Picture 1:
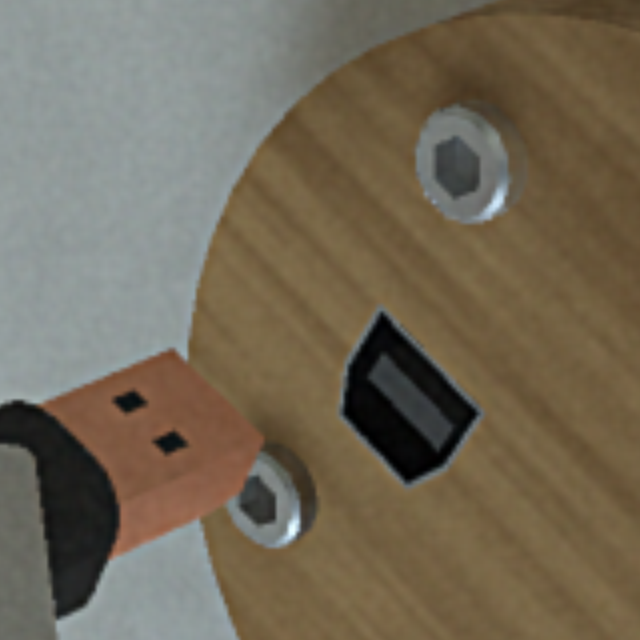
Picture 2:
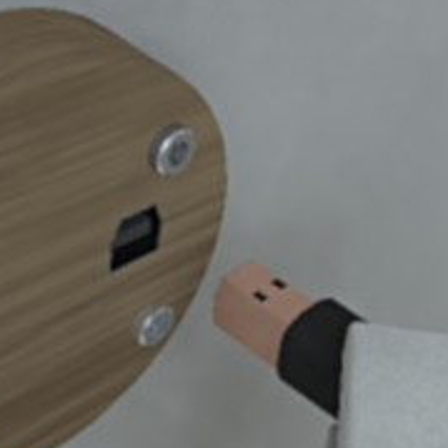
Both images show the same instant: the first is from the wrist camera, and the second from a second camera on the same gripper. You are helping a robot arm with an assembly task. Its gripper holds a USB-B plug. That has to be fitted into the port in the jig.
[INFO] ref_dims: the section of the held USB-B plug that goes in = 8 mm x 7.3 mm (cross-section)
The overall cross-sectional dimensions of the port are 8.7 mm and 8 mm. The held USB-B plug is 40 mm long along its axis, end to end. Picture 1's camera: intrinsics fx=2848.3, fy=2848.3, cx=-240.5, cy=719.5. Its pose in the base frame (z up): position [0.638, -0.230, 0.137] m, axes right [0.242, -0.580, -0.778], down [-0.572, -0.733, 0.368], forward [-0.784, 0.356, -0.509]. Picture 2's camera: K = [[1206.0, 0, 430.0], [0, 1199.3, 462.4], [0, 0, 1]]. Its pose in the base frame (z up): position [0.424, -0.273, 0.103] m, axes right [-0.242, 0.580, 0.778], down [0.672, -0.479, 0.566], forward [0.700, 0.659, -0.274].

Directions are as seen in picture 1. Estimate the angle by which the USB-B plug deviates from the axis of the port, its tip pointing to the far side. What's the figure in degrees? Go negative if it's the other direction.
0

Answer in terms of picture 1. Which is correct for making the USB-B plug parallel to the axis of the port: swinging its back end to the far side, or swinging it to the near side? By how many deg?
0 deg

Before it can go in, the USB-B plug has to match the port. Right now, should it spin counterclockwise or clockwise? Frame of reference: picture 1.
clockwise

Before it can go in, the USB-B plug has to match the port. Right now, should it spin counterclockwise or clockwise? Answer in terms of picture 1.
clockwise
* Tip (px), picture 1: (201, 436)
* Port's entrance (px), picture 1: (401, 405)
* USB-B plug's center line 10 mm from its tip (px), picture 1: (75, 492)
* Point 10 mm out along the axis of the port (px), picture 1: (287, 459)
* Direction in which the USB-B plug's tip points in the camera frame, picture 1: [0.78, -0.36, 0.51]
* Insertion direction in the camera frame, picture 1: [0.78, -0.37, 0.51]
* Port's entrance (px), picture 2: (136, 237)
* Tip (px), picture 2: (234, 288)
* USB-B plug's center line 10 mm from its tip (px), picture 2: (292, 328)
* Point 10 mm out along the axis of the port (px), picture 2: (191, 276)
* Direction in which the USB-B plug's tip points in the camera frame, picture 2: [-0.78, -0.56, 0.27]
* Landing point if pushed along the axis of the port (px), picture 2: (154, 231)
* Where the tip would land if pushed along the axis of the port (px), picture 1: (368, 360)

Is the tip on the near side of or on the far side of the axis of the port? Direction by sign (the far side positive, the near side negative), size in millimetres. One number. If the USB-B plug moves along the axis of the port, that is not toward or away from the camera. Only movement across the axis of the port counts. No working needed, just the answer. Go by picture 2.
2.8
